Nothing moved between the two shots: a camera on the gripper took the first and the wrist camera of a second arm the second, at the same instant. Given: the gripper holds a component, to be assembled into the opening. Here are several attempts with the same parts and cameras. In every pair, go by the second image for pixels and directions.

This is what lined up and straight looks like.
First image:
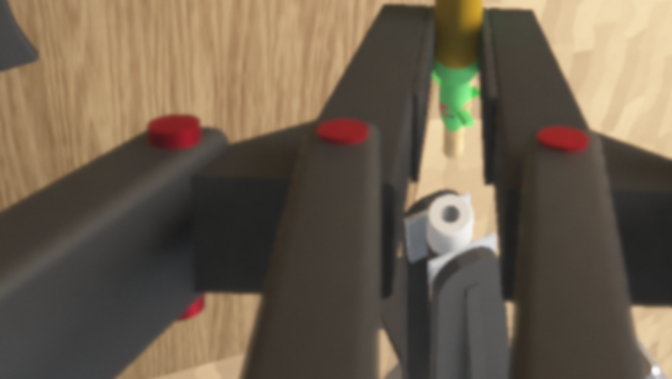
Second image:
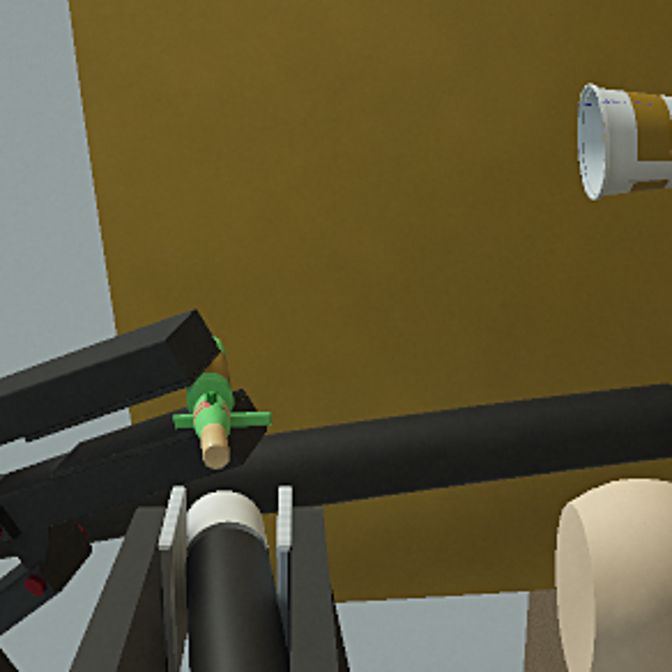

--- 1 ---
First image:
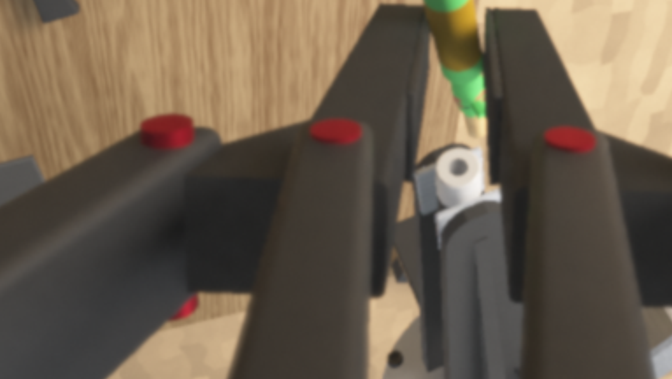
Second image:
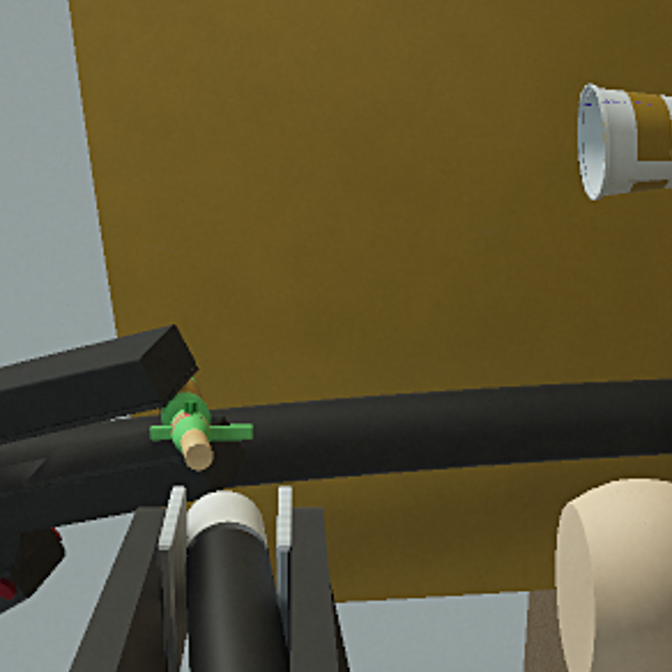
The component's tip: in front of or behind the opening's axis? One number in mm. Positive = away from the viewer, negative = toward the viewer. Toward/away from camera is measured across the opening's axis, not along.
-3.2

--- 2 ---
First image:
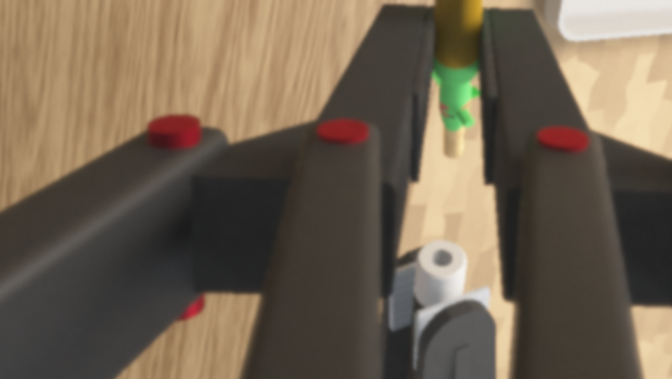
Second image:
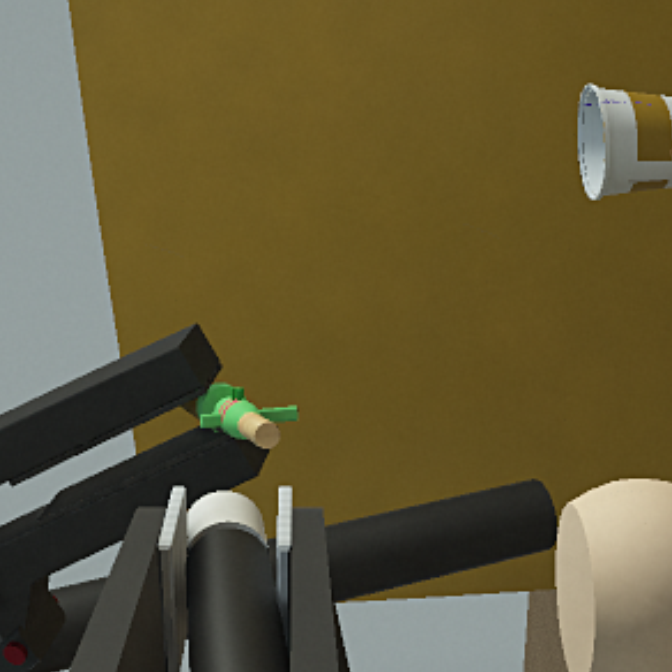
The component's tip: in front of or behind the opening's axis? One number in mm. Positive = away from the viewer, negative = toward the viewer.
-3.0

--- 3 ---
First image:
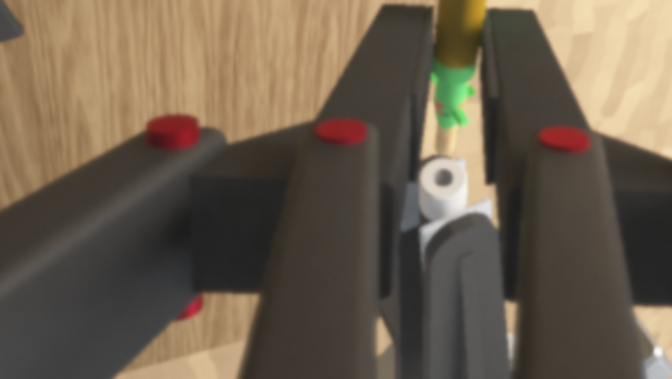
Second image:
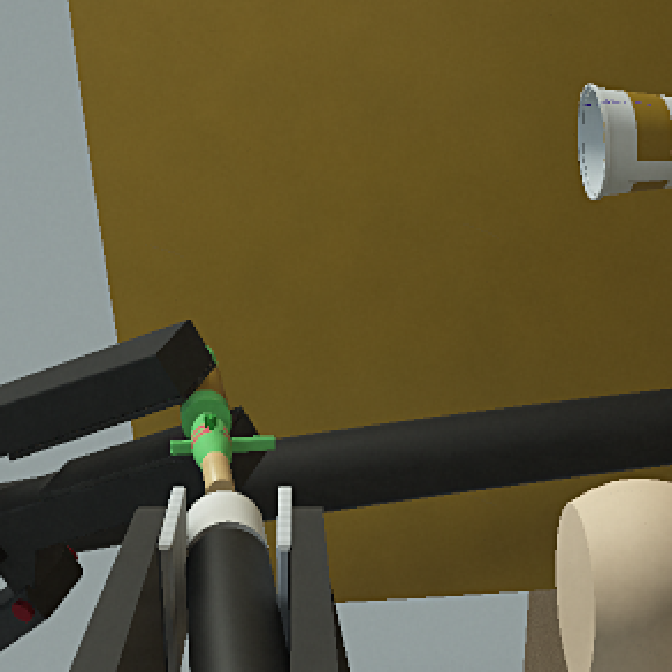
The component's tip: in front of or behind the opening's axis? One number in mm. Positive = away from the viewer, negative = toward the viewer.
-0.1

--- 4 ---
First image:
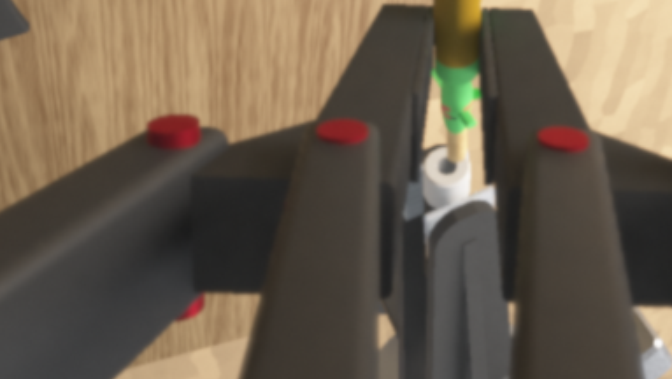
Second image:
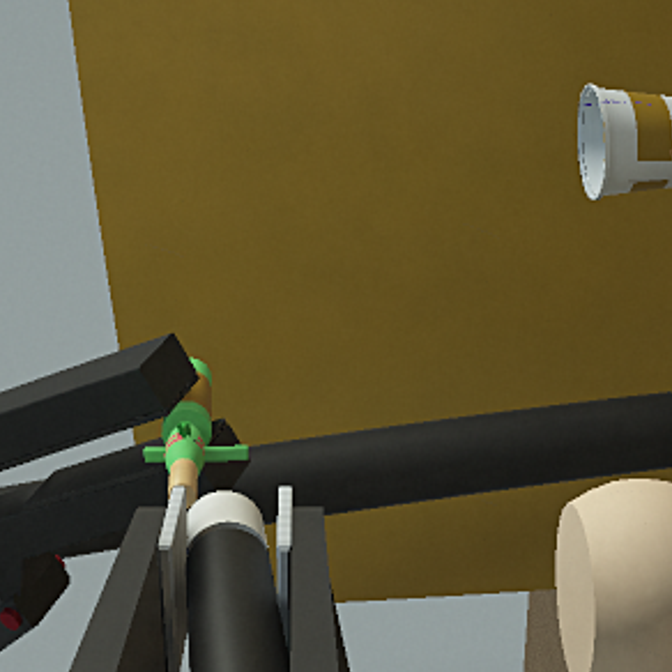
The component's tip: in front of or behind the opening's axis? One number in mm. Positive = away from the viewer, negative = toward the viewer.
0.5

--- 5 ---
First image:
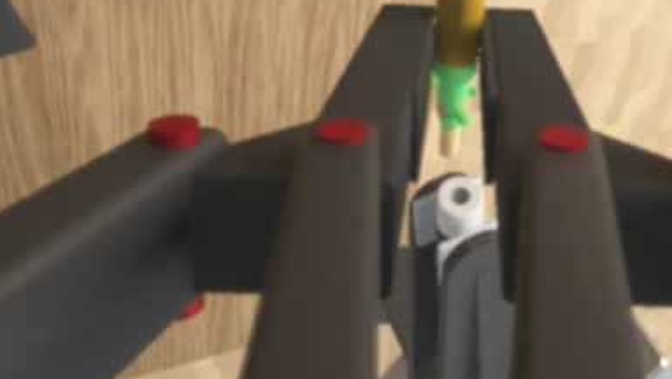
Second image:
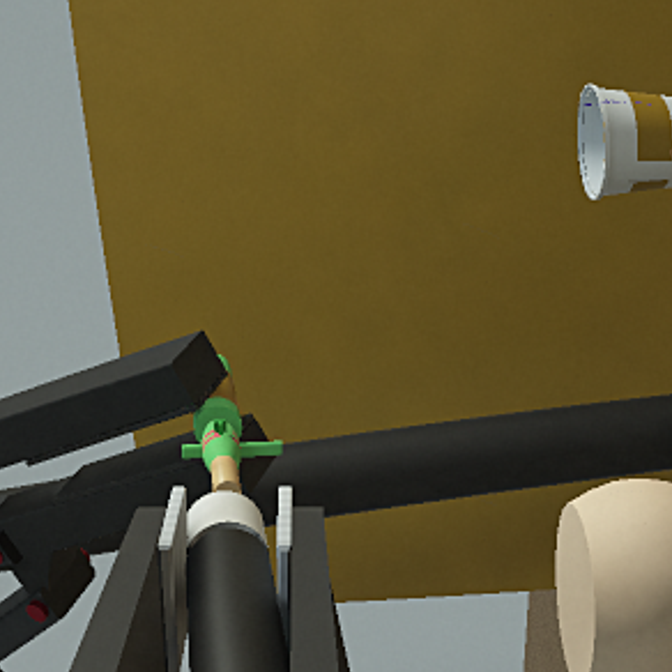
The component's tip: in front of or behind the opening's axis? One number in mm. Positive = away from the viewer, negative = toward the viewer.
2.7
